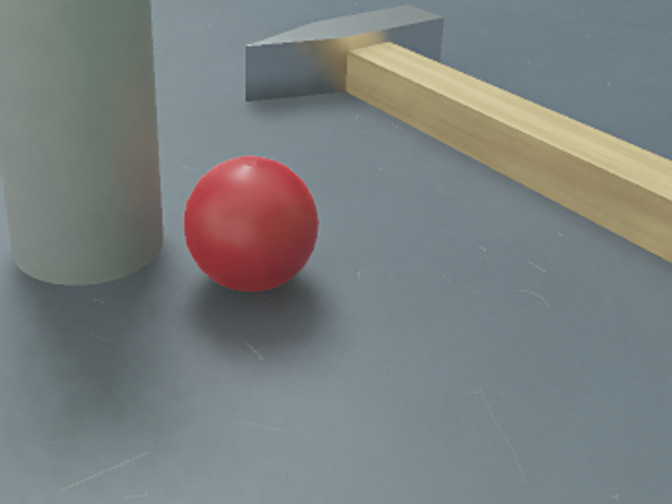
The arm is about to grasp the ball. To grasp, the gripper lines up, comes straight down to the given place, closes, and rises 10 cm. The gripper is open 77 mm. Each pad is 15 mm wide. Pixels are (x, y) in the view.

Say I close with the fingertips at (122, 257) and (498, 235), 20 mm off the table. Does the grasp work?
No
